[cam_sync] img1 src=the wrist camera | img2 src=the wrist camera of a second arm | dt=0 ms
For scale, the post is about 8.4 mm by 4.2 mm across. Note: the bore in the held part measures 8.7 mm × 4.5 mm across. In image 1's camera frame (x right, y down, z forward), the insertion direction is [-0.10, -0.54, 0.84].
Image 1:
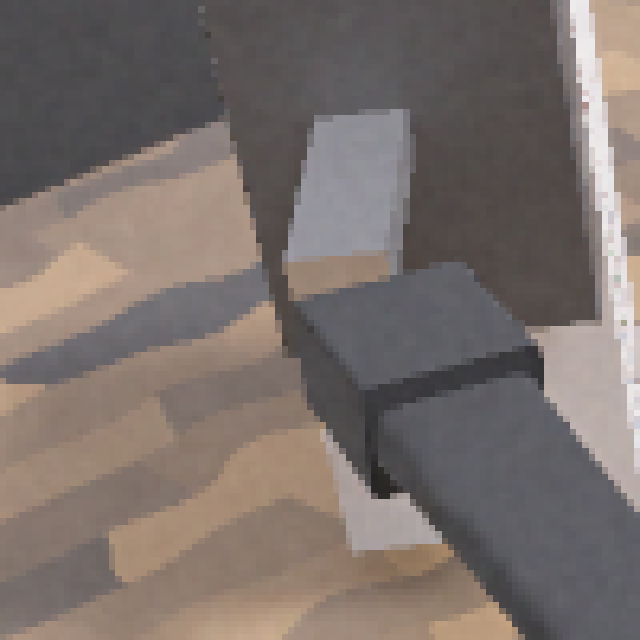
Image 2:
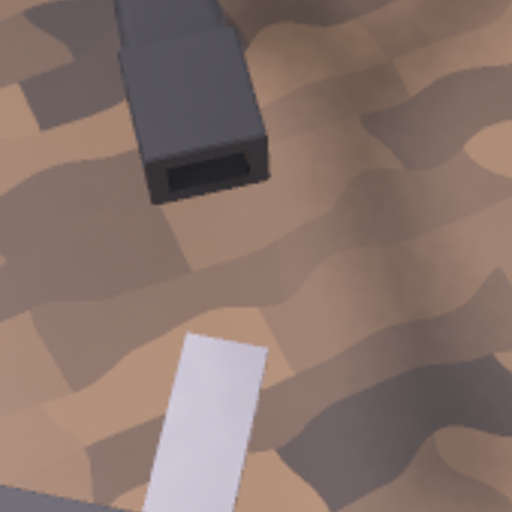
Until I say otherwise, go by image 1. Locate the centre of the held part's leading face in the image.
(383, 331)
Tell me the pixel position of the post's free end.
(340, 278)
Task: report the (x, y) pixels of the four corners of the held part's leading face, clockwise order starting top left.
(290, 298), (462, 257), (471, 361), (304, 405)
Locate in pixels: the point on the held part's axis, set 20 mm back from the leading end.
(487, 458)
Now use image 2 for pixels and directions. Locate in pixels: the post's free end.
(226, 350)
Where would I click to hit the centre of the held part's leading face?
(208, 172)
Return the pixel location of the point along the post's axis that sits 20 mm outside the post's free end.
(264, 190)
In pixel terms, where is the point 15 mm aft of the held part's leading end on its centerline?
(179, 60)
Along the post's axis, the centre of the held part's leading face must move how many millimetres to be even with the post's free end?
18 mm
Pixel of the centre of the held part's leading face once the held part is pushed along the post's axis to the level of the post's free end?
(171, 316)
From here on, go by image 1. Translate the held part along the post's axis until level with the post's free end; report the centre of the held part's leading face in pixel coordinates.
(398, 217)
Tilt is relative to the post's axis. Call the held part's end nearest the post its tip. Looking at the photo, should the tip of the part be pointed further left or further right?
It should be pointed further right.
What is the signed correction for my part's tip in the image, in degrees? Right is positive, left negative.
23°
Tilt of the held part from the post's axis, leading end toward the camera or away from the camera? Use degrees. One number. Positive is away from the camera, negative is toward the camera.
8
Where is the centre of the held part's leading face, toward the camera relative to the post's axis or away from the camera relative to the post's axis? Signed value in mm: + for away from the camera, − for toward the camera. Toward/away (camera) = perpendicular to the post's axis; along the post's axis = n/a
-6
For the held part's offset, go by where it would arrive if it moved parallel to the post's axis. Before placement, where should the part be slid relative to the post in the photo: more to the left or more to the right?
It should be slid more to the left.
